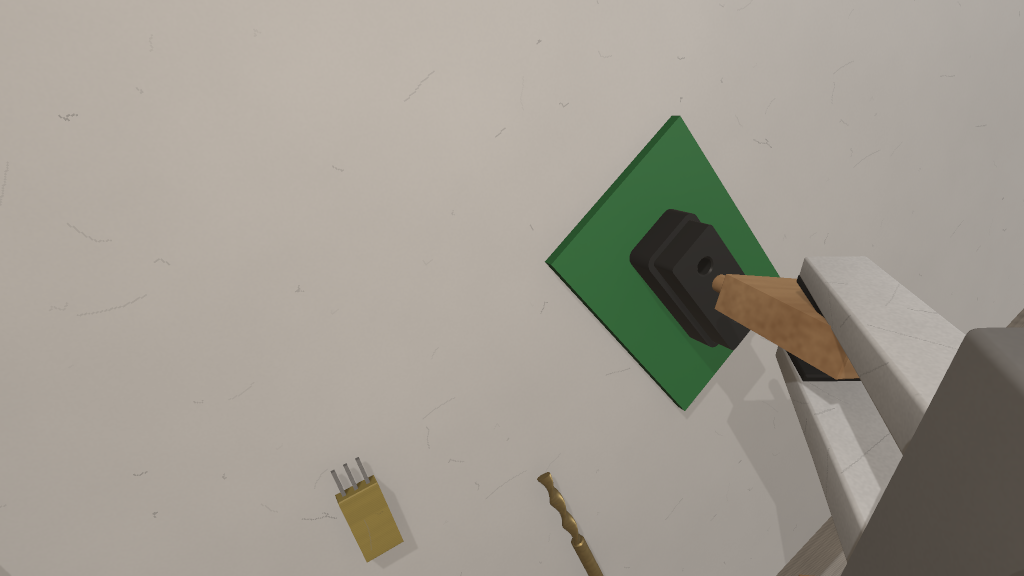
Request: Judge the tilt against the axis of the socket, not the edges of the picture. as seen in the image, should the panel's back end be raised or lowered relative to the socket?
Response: it should be raised.
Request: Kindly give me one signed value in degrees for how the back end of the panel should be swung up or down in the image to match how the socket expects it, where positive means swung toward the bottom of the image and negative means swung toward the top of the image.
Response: -7°
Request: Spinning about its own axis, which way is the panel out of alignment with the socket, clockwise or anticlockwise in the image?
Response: It's out anticlockwise.
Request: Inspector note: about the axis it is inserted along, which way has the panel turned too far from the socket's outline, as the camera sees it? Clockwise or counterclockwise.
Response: counterclockwise
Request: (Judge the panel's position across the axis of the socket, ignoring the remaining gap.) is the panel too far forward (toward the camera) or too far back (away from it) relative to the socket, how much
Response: too far forward, 2.9 mm
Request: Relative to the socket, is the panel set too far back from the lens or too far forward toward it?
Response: Too far forward toward the lens, 2.9 mm.
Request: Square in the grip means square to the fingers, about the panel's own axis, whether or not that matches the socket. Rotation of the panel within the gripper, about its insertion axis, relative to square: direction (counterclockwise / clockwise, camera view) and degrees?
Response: clockwise, 18°
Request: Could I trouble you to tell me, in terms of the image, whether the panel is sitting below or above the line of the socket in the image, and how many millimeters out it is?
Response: Above, 4.4 mm
